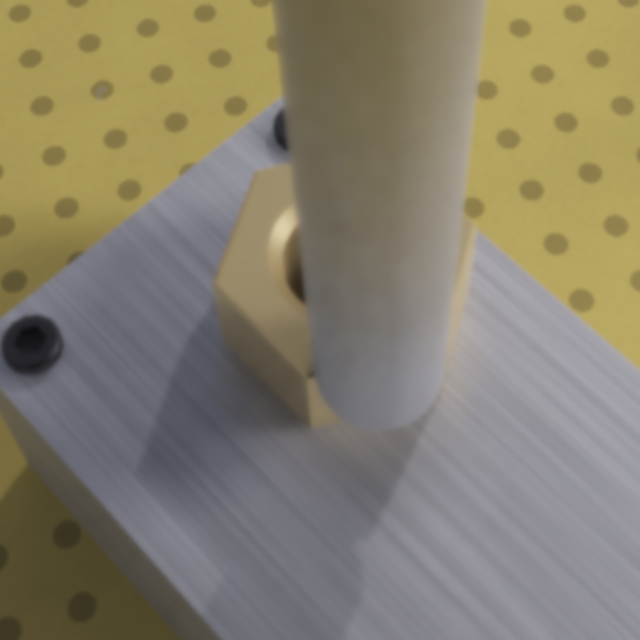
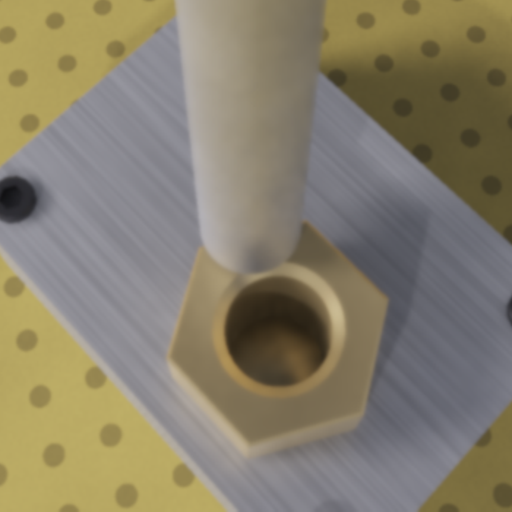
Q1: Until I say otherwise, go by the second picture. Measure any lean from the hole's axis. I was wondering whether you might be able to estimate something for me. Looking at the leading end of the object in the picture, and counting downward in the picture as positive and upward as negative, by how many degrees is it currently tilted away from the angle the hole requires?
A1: +4°
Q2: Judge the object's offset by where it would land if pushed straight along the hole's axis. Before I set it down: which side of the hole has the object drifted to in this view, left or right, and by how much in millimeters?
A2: Left, 3.5 millimeters
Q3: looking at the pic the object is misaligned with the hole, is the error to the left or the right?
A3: to the left
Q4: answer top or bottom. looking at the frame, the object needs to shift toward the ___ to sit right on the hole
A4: bottom
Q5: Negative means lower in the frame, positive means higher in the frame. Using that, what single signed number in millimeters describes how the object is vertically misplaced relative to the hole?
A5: +13.1 mm
